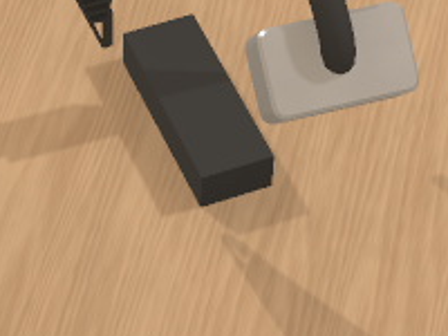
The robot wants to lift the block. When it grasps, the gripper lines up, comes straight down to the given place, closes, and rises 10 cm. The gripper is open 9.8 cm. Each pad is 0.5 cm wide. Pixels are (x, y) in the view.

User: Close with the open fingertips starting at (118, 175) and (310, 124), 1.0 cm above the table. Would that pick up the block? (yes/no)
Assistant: yes
